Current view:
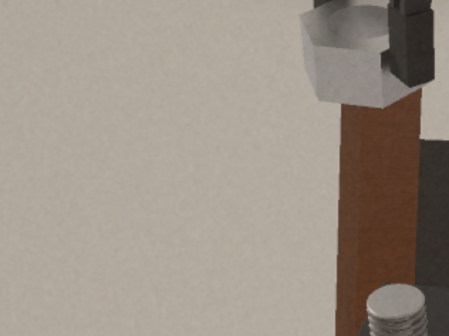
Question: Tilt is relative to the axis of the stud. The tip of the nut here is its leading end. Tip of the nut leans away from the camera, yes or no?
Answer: Yes
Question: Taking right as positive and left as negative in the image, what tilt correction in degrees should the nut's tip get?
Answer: 3°
